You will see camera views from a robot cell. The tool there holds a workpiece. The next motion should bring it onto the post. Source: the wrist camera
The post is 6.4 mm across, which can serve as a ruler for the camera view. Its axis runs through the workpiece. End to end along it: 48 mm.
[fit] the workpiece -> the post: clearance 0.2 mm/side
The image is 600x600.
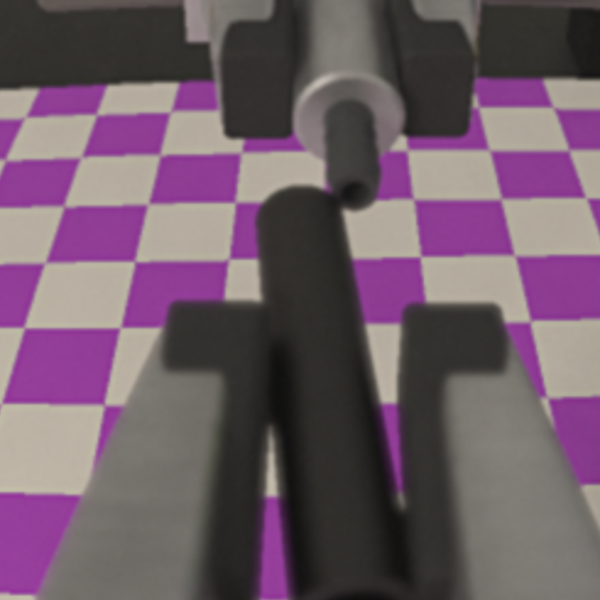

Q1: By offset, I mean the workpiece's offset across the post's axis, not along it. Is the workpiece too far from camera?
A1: Yes
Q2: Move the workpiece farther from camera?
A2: No
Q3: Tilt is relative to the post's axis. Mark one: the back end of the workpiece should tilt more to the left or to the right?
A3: left
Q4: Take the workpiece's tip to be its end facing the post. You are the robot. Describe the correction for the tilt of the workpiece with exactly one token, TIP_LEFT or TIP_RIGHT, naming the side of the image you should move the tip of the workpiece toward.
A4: TIP_RIGHT
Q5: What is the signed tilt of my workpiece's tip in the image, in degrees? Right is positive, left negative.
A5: -4.2°
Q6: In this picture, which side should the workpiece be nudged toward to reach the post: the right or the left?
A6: It should be nudged toward the right.
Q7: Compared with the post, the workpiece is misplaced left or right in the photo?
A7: Left
